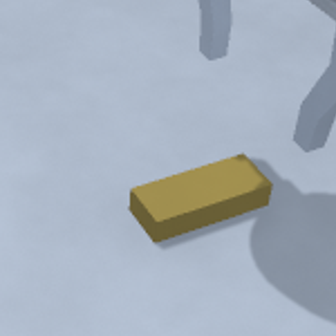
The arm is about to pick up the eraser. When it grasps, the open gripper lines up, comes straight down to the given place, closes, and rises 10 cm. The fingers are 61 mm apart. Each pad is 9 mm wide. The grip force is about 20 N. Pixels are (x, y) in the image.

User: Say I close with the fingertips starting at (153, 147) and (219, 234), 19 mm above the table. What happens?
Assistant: The fingers miss it, and close on air.
